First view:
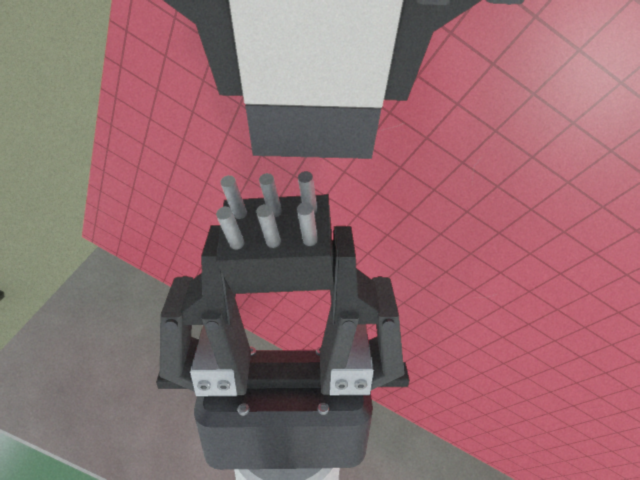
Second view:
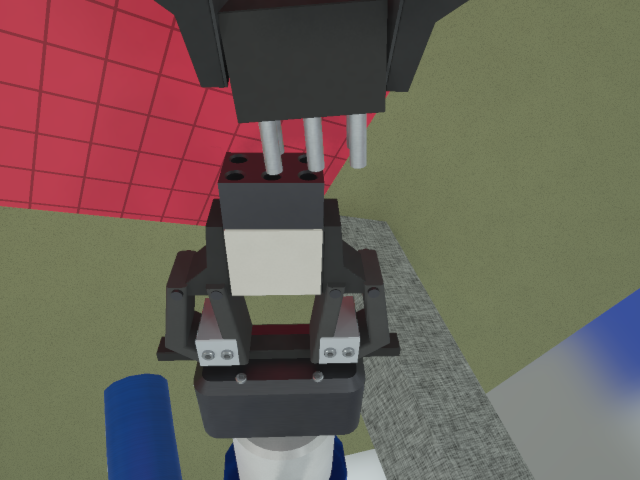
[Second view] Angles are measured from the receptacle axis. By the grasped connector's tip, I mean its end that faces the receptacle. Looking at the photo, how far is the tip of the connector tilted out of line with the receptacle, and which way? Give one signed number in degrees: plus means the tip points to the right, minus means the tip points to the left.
6°

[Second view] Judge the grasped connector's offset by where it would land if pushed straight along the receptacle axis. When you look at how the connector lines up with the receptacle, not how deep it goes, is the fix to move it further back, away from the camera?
Yes

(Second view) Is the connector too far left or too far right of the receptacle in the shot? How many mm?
Right, 14 mm
